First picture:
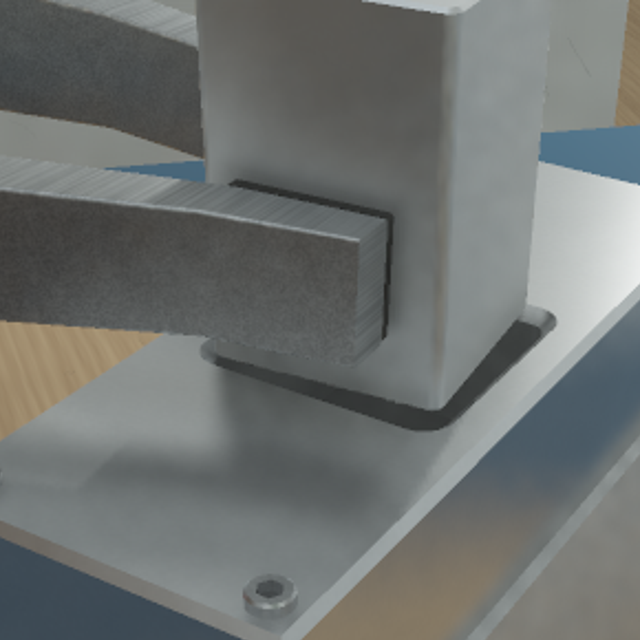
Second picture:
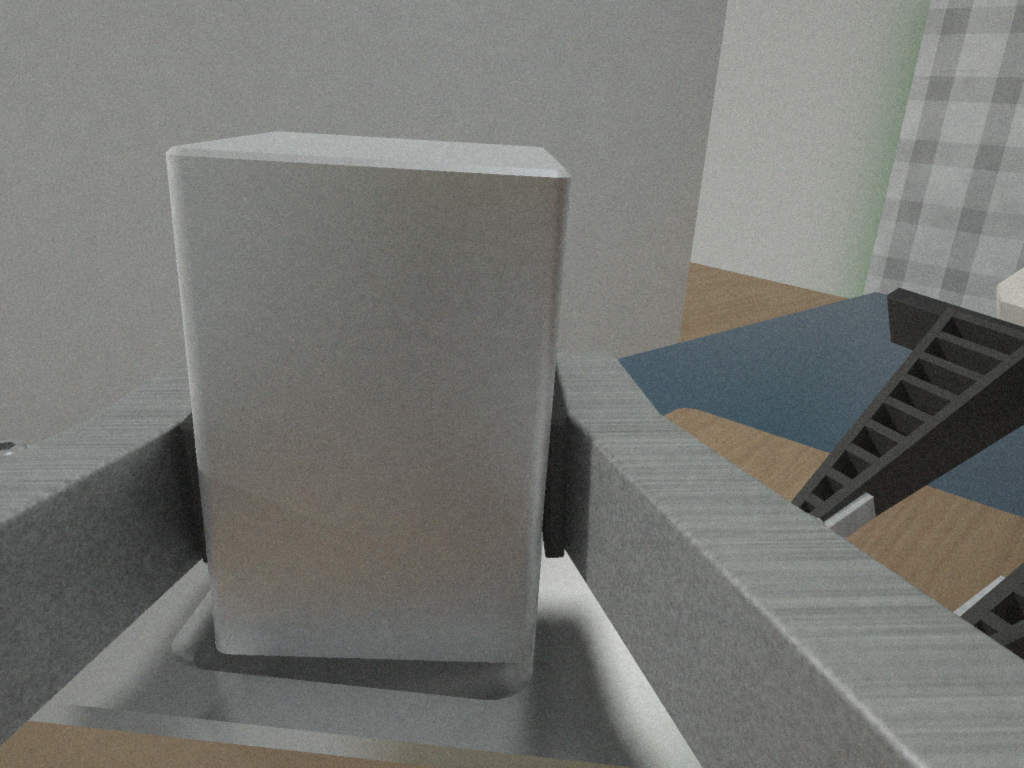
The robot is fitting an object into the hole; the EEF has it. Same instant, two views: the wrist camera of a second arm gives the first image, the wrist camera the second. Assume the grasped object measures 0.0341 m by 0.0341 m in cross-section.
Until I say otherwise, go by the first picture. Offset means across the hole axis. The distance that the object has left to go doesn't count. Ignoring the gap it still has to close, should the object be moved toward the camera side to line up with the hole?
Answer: No
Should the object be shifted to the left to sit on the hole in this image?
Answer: No
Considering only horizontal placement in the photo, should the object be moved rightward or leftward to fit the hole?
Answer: It should be moved rightward.
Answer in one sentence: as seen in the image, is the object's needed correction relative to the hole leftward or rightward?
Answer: Its needed correction is rightward.
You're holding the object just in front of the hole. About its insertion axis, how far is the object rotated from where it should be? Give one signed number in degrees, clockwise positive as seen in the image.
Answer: -6°
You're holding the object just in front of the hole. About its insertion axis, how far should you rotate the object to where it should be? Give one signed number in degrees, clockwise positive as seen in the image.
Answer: +6°
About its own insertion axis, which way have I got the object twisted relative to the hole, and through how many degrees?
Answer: Counterclockwise, through 6 degrees.
